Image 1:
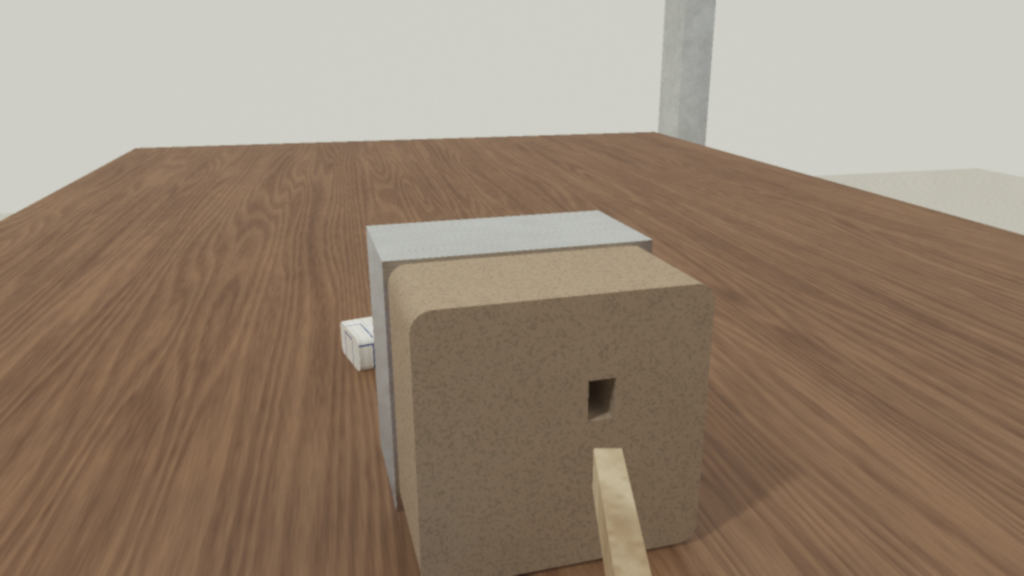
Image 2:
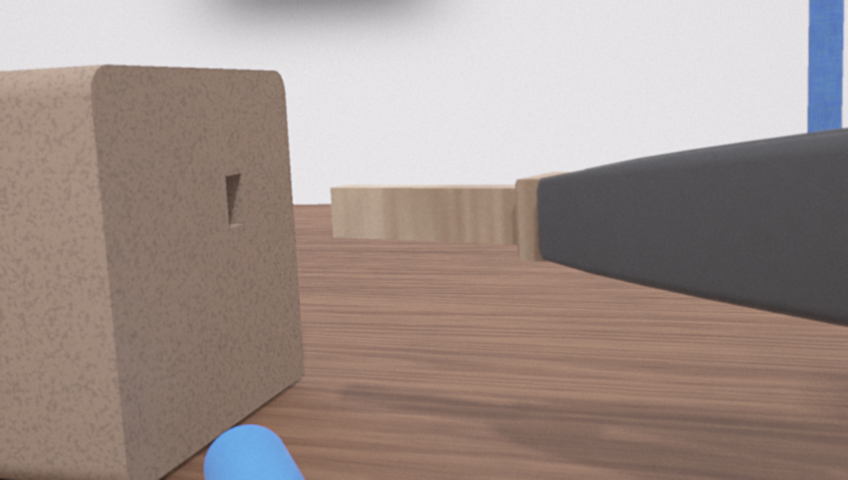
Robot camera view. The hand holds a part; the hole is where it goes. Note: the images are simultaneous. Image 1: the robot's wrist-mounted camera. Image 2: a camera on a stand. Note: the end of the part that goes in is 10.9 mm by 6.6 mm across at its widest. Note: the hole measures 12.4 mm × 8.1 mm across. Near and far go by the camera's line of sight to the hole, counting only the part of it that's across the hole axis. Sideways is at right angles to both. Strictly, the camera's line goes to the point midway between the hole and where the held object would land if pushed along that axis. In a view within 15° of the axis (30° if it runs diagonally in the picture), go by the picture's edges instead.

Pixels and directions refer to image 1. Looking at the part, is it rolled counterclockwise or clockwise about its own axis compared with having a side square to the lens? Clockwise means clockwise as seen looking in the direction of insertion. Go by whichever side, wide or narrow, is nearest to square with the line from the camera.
Clockwise
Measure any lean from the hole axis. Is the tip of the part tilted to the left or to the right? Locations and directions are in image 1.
The tip is tilted to the right.
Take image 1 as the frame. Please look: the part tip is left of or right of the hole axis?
Left
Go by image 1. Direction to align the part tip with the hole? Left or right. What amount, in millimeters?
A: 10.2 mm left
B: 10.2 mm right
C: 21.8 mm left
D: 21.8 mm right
B
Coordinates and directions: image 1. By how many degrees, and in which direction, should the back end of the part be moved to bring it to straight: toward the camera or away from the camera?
11°, away from the camera
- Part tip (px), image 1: [607, 468]
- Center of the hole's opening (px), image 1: [601, 399]
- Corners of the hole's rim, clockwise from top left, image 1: [588, 381], [615, 377], [614, 417], [587, 421]
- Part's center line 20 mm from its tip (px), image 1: [616, 518]
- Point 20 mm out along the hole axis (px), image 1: [631, 433]
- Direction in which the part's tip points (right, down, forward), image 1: [0.02, -0.30, 0.95]
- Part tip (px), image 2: [340, 210]
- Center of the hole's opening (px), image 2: [235, 200]
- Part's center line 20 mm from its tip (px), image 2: [416, 212]
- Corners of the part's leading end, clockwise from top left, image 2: [329, 187], [348, 184], [351, 232], [333, 237]
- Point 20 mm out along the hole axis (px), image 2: [312, 199]
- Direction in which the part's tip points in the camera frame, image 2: [-0.83, -0.03, 0.55]
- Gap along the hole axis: 31.7 mm
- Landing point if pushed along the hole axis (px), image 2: [211, 212]
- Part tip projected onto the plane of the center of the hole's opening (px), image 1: [562, 409]
